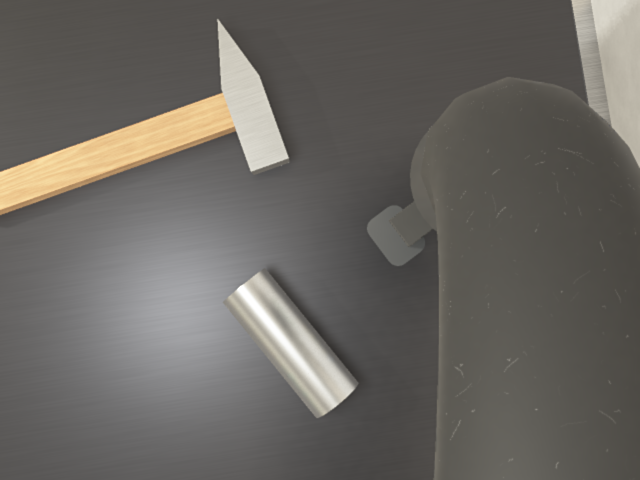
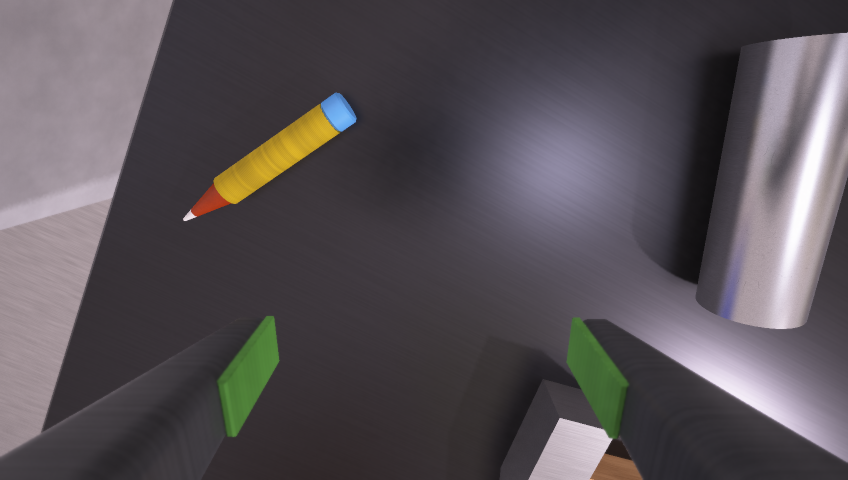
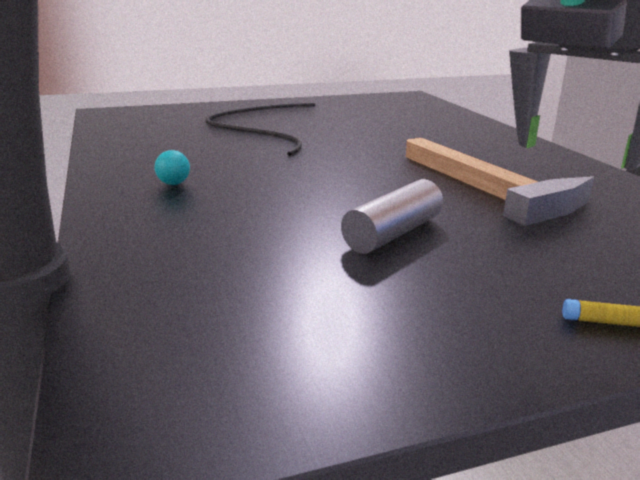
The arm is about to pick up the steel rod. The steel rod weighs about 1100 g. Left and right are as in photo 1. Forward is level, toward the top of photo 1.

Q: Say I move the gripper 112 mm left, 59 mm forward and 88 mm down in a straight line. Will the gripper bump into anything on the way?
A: Yes
